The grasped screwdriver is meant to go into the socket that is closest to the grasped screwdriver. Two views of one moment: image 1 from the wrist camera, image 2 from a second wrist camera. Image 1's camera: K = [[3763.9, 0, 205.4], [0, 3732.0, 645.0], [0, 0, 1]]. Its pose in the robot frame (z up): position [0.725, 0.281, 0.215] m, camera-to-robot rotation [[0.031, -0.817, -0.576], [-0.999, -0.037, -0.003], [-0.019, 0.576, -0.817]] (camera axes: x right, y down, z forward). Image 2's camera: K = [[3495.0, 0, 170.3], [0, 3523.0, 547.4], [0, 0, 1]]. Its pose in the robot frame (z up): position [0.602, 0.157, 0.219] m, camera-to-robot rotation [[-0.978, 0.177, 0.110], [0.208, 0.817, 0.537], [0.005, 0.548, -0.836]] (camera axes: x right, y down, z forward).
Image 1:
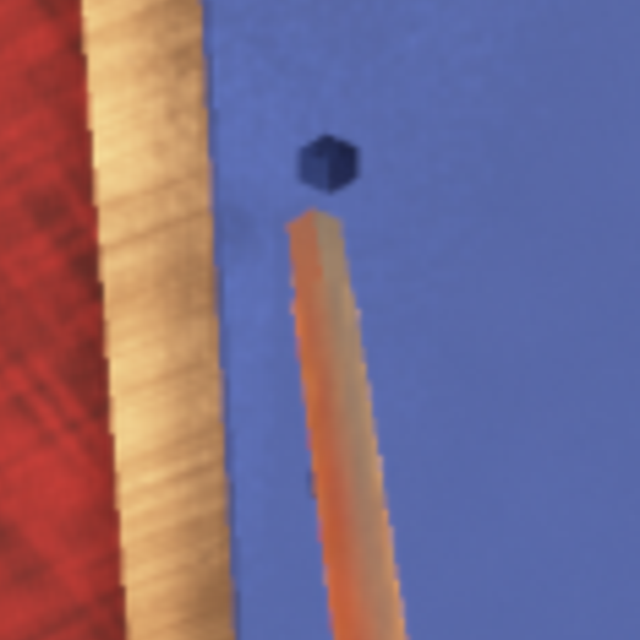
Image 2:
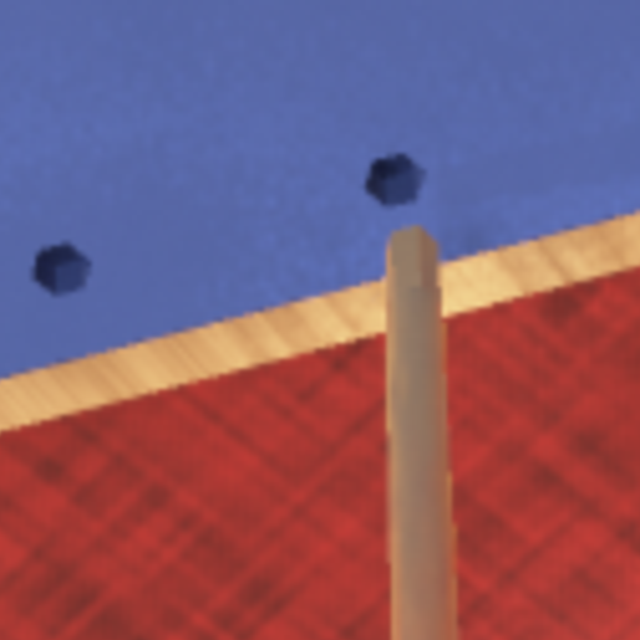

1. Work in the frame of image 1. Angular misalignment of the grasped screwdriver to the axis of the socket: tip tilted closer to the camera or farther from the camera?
Farther
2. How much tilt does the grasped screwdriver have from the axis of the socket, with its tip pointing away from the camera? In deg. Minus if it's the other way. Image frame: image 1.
2.0
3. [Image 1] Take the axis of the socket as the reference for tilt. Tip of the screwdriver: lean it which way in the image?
Right
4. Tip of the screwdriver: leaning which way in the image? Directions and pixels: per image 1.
Left
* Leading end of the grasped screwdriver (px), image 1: (314, 233)
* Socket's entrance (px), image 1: (328, 164)
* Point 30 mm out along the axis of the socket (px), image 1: (332, 400)
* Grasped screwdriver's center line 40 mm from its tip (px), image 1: (359, 559)
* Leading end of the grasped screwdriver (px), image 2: (411, 248)
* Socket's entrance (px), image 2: (394, 180)
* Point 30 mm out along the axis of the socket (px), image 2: (422, 396)
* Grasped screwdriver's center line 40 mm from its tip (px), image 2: (421, 540)
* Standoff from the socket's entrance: 8.6 mm
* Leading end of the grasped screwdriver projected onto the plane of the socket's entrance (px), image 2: (404, 190)
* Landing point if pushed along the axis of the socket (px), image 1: (314, 170)
